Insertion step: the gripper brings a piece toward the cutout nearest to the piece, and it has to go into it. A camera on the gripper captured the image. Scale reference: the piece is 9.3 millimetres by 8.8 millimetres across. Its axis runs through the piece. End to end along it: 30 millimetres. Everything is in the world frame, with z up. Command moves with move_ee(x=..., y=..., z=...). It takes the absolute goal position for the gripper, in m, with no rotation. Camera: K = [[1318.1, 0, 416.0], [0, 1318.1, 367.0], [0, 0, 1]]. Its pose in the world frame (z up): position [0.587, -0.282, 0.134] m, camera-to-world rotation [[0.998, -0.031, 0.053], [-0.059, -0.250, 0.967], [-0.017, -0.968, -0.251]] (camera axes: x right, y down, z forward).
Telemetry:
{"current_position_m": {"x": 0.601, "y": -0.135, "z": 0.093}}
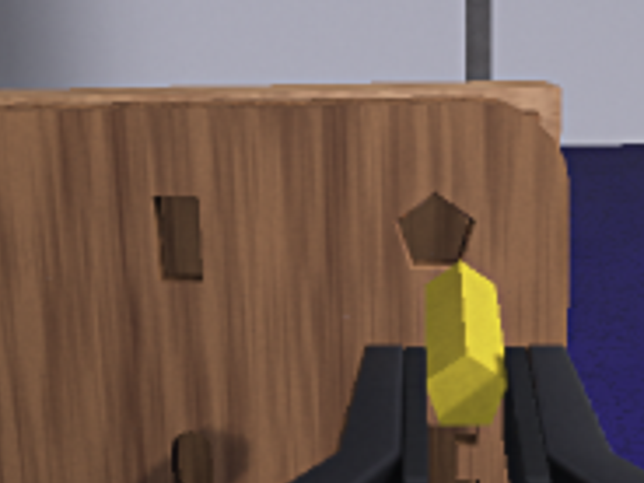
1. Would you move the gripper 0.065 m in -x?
move_ee(x=0.536, y=-0.135, z=0.093)
